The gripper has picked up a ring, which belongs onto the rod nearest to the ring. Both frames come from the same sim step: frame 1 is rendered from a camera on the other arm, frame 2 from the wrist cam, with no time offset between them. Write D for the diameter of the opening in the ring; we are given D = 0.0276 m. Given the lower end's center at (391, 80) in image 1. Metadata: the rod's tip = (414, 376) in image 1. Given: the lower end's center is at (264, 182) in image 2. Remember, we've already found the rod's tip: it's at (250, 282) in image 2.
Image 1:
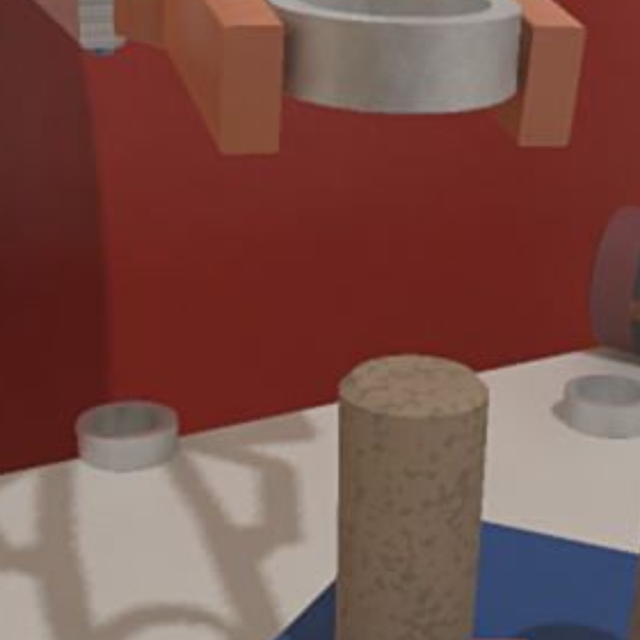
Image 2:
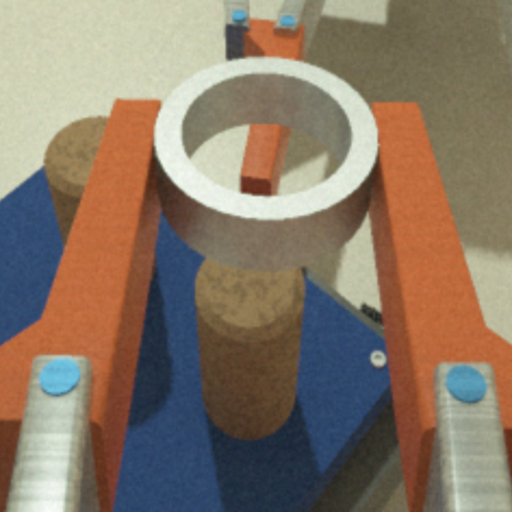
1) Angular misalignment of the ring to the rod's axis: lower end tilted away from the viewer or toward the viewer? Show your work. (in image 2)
Lower end at (264, 182)
10 mm back along its center line: (266, 139)
If it were straight, that would be at (265, 146)
The difference has a component of 7.4 px away from the viewer
At about 5.12 px/mm, that's 7.4 / 5.12 = 1.4 mm
Its upper end leans asin(1.4 / 10) = 8° that way, so its lower end points toward the viewer
Final answer: Toward

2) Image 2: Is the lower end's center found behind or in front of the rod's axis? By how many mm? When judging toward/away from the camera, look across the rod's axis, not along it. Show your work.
Image 2: lower end at (264, 182), rod at (250, 282)
Image 1: lower end at (391, 80), rod at (414, 376)
Let g be the gap along the axis, d the offset away from image 2's camera, and s the offset to the right in image 2
s ≈ 2.4 mm
In image 2 it looks 15.8 mm out along the axis: 0.47 g + 0.88 d - 0.01 s = 15.8
In image 1 it looks 42.7 mm out along the axis: 0.94 g - 0.32 d - 0.11 s = 42.7
Solving: g = 43.9 mm, d = -5.4 mm
Final answer: In front, 5.4 mm

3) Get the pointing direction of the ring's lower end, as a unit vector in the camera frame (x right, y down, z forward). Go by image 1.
[0.02, 0.86, 0.52]

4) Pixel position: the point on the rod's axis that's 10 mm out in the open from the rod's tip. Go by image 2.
(250, 257)

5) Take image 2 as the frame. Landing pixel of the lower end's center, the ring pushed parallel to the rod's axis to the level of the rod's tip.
(261, 308)

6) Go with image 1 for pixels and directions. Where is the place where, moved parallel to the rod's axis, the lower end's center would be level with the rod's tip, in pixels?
(388, 365)
